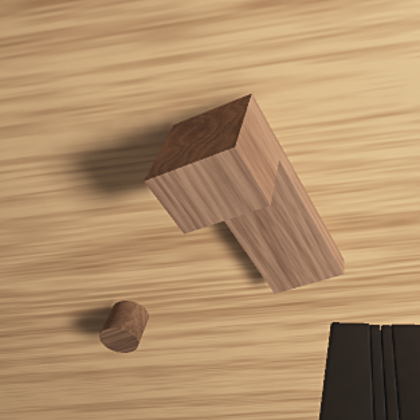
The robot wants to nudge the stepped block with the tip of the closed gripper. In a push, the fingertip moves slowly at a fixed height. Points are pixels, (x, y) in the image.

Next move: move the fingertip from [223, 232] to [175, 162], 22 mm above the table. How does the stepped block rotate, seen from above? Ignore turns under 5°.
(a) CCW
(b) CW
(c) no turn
b
